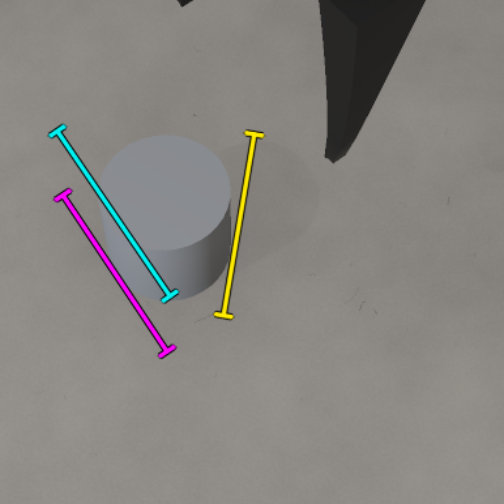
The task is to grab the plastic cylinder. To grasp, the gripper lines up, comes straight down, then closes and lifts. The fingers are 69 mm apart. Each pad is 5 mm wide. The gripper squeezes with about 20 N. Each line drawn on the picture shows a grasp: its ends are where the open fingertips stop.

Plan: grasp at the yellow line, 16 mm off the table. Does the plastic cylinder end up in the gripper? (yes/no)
no
